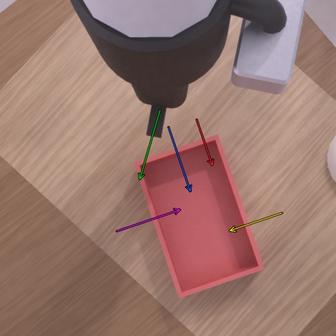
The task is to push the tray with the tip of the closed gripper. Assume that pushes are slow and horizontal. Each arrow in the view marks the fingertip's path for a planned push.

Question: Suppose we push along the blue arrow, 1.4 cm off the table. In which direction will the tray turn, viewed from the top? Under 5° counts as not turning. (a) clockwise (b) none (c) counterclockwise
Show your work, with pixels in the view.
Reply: The push goes from (168, 126) to (190, 191).
In the view, it goes mostly down.
The center of mass is at (198, 215).
The push's line passes through the center of mass.
Pushing down, through the center of mass, slides it with almost no turn.
Answer: b
